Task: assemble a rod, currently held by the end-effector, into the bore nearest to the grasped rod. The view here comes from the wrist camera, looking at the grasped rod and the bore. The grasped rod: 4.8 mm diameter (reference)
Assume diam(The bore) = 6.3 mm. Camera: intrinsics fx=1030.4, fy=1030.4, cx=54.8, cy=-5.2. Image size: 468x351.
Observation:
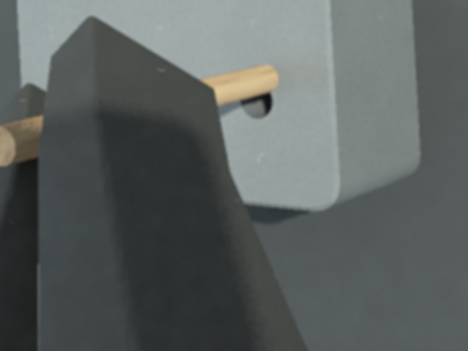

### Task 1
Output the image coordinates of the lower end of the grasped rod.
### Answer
[265, 78]

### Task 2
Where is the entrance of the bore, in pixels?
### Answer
[256, 100]

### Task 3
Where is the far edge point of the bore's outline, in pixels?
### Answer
[240, 103]

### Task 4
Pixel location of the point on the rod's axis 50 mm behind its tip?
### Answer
[87, 123]

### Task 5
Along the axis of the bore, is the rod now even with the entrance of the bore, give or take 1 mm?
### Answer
yes

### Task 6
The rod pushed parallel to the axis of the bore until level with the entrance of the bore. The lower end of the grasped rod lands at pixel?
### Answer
[266, 78]

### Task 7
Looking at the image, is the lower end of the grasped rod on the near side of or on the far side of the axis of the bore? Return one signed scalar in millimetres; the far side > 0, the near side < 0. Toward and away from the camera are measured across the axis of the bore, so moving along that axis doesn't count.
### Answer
-2.8

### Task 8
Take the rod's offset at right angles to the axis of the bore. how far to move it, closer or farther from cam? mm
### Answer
farther, 2.8 mm

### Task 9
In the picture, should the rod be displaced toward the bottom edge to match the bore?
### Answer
Yes

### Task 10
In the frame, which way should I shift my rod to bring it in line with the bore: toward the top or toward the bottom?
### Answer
bottom

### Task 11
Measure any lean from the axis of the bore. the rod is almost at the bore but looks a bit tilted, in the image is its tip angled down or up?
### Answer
its tip is angled up.

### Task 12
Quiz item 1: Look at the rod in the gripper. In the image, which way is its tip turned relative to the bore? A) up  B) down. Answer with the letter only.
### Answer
A

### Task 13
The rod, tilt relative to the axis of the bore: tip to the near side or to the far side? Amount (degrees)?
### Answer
far side, 2°

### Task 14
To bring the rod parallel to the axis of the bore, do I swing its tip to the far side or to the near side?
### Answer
near side
